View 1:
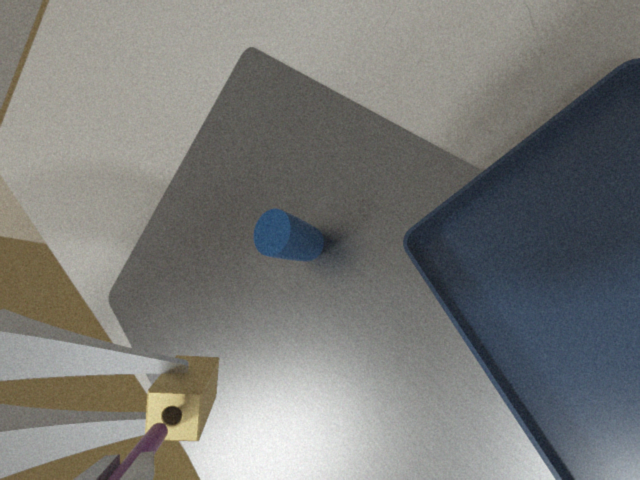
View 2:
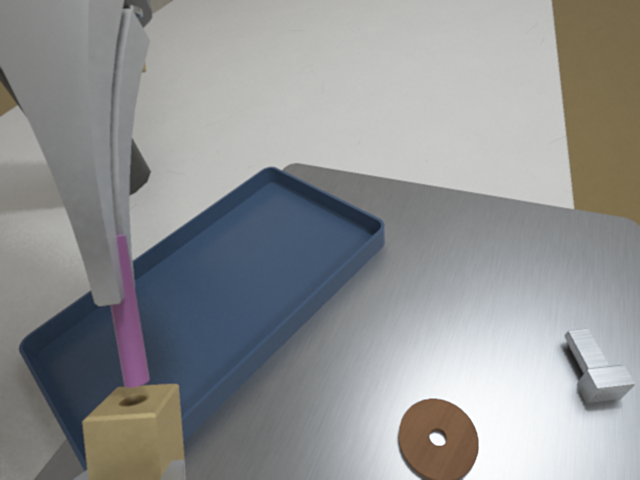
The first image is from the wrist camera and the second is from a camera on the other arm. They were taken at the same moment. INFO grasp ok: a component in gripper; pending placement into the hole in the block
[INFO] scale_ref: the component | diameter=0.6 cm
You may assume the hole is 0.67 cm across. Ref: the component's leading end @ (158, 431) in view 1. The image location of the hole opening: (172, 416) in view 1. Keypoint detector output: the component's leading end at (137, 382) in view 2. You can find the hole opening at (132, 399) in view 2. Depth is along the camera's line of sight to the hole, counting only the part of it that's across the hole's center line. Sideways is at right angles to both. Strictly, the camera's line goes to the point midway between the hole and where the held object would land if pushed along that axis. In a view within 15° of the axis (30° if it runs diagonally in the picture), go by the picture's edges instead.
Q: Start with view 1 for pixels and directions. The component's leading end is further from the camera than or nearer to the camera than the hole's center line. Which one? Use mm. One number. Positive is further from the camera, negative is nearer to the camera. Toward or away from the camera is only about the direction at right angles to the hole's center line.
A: 3.4
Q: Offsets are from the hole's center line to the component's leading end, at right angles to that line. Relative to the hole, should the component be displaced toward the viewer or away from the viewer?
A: Toward the viewer
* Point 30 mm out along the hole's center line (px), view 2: (122, 288)
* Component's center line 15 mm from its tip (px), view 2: (127, 326)
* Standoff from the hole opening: 5.9 mm
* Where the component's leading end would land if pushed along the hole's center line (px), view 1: (164, 423)
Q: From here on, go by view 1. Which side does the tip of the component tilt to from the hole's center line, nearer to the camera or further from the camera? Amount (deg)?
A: 2° further
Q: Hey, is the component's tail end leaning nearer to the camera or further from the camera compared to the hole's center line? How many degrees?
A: 2° nearer
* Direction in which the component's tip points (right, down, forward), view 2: [0.09, 0.99, 0.14]
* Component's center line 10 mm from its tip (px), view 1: (147, 446)
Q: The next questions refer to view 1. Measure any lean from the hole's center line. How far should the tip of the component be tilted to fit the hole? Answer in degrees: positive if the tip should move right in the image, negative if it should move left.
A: -3°
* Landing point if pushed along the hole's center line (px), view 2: (139, 403)
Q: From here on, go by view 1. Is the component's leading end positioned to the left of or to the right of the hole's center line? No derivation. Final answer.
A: Left
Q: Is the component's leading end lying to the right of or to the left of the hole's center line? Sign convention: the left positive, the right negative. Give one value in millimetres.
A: 1.1
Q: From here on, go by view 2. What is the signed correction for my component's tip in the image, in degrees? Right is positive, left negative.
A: -4°
